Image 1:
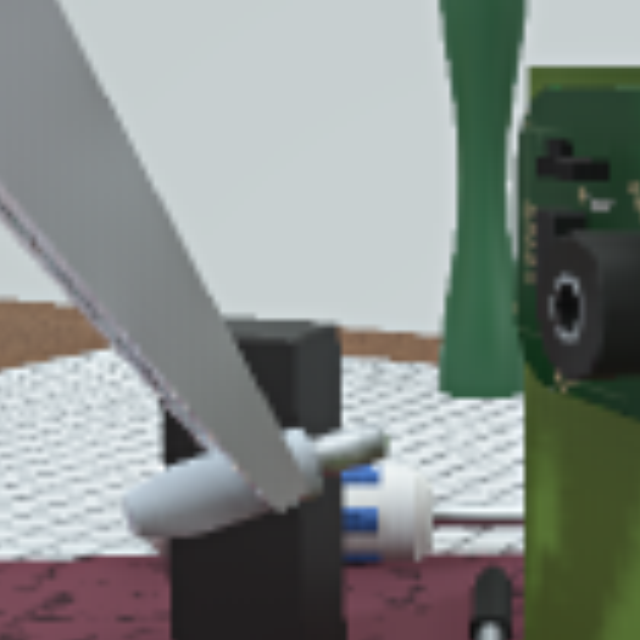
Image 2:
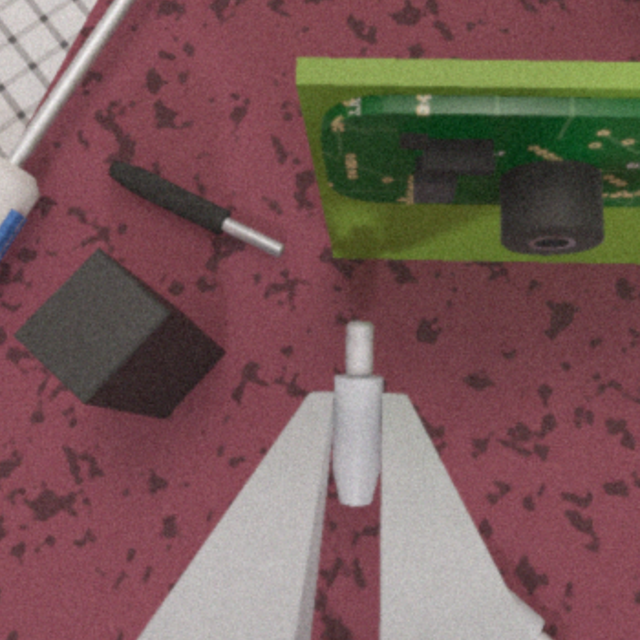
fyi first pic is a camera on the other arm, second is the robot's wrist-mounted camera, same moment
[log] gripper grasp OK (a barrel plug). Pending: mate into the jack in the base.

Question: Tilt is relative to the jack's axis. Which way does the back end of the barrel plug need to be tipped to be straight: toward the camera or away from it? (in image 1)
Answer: The back end needs to be tipped toward the camera.

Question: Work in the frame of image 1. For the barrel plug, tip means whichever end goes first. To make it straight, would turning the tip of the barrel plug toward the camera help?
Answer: No

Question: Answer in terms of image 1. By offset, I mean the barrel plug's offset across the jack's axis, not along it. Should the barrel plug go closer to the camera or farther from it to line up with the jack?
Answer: Closer

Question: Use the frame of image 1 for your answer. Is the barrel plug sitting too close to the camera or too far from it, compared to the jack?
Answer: Too far

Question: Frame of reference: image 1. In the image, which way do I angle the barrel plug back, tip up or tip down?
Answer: Tip down

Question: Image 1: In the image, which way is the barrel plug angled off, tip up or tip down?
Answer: Tip up

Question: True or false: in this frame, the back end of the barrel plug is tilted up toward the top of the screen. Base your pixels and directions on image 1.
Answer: False

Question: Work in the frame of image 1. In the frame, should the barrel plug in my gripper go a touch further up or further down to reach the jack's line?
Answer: up
